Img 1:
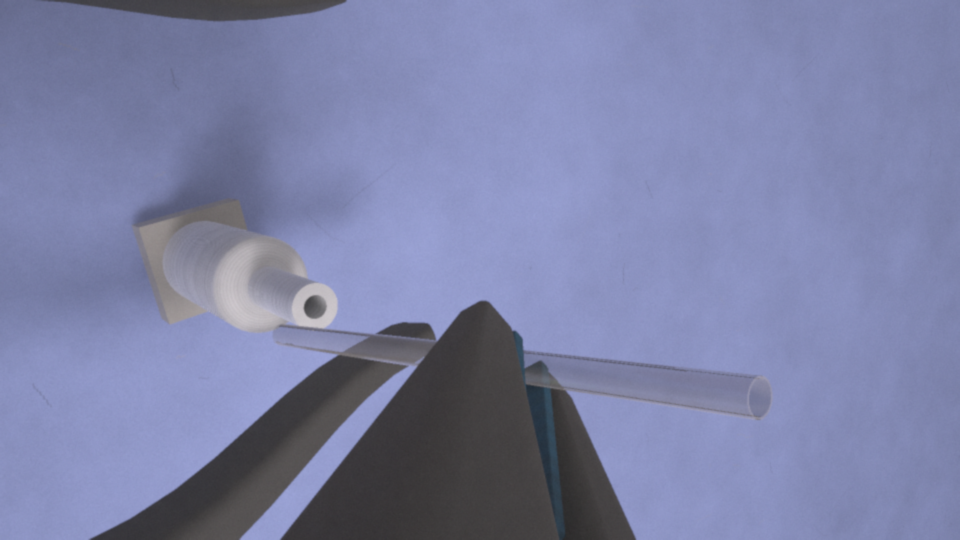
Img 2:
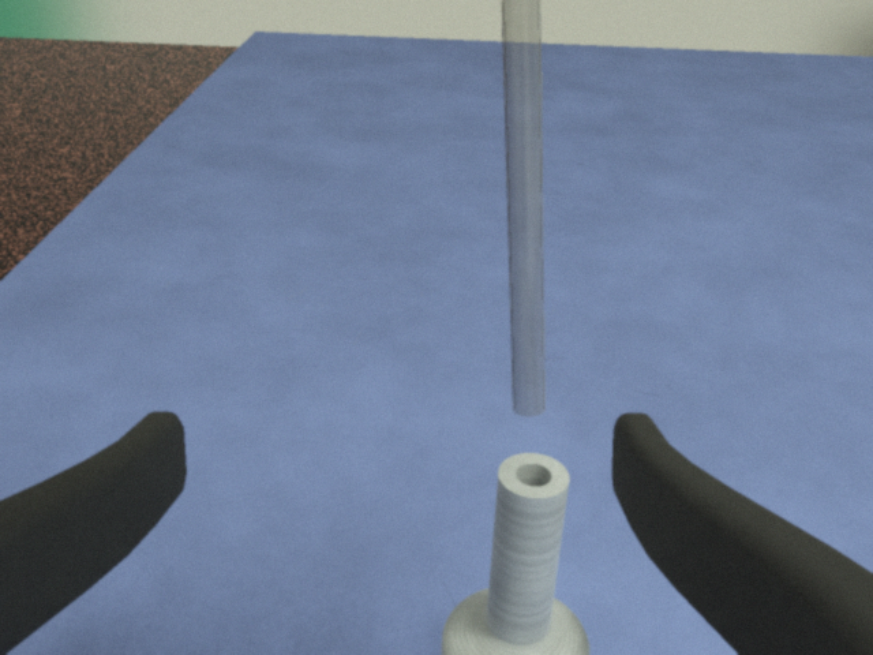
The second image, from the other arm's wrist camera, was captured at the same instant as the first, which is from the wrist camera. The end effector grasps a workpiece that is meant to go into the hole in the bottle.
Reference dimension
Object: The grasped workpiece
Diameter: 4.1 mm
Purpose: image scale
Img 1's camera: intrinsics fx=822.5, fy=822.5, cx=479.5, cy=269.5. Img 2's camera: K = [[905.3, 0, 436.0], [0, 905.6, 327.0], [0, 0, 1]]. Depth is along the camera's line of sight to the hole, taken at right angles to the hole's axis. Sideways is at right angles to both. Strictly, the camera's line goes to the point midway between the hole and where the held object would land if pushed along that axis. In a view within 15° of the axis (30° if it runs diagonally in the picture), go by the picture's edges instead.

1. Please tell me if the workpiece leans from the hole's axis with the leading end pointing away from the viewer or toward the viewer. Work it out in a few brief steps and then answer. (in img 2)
If it were straight, the workpiece would be seen about 56° from end-on
It's seen about 62° from end-on
Its rear end leans 62 - 56 = 6° away from the viewer, so its leading end points toward the viewer
Answer: toward
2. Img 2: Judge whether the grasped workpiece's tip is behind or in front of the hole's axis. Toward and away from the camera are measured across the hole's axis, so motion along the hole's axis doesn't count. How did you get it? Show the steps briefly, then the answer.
Img 2: leading end at x=529, y=408, hole at x=533, y=474
Img 1: leading end at x=282, y=334, hole at x=315, y=307
Let g be the gap along the axis, d the offset away from img 2's camera, and s the offset to the right in img 2
s ≈ -1.6 mm
In img 2 it looks 8.0 mm out along the axis: 0.78 g + 0.62 d = 8.0
In img 1 it looks 7.2 mm across the axis (down is positive): -0.54 d + 0.84 s = 7.2
Solving: g = 22.8 mm, d = -15.8 mm
Answer: in front
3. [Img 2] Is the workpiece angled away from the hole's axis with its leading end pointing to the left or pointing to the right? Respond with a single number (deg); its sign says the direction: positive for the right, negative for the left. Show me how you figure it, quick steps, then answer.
Leading end at x=529, y=408
30 mm back along its center line: x=524, y=170
If it were straight, that would be at x=551, y=180
The difference has a component of 28.9 px to the left
At about 9.13 px/mm, that's 28.9 / 9.13 = 3.2 mm
Its rear end leans asin(3.2 / 30) = 6° that way, so its leading end points to the right
Answer: 6
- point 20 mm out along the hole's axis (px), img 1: x=352, y=322
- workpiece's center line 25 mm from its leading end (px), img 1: x=348, y=343
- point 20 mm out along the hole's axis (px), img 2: x=545, y=362
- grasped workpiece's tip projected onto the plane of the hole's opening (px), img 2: x=515, y=545
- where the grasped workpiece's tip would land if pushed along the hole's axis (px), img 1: x=245, y=315
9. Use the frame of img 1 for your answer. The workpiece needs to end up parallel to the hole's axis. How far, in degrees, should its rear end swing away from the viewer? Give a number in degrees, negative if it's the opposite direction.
-2
